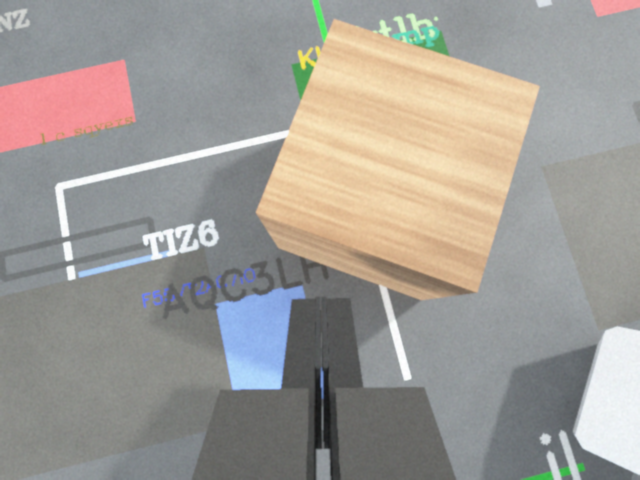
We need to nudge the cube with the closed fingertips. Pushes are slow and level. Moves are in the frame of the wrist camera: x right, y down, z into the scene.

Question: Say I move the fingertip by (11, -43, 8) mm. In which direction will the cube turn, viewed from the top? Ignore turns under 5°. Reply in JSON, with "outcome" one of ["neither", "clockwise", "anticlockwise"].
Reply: {"outcome": "clockwise"}

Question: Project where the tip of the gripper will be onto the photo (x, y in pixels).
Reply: (356, 183)

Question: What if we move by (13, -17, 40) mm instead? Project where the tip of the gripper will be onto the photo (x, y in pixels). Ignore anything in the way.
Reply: (355, 264)

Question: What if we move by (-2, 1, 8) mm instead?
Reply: (315, 329)

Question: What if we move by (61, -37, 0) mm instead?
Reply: (534, 202)

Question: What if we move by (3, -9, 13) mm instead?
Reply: (329, 294)

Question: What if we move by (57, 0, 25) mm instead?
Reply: (487, 316)

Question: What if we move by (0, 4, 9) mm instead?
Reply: (320, 339)

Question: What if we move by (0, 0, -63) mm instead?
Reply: (322, 429)

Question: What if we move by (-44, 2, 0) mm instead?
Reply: (168, 340)
